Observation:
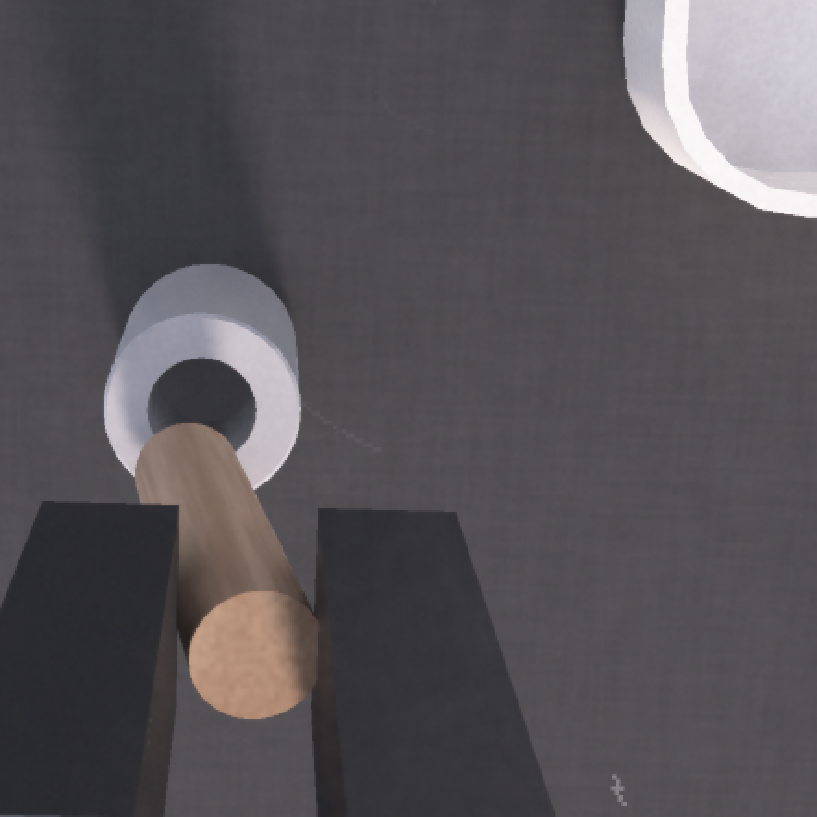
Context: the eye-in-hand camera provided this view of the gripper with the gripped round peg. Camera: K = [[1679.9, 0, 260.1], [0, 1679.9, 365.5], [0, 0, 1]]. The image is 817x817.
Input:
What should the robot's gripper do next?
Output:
Swing the gripped round peg's back end 10° left, pivoting on its tip. Shift the gripped round peg 0.7 mm right and 6.2 mm toward the camera. Then slide it straight in.
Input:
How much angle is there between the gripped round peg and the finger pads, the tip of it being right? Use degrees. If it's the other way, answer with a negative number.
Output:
-10
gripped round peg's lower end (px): (187, 473)
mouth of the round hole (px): (201, 410)
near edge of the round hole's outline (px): (209, 358)
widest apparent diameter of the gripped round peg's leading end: 105 px
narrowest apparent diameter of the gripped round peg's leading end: 98 px
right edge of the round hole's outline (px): (255, 418)
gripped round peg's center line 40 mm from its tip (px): (245, 623)
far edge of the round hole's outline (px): (194, 462)
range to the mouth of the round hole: 18.2 cm
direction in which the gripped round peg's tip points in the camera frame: [-0.16, -0.26, 0.95]
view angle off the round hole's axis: 16°
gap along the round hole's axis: 3.0 mm
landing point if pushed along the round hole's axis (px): (188, 464)
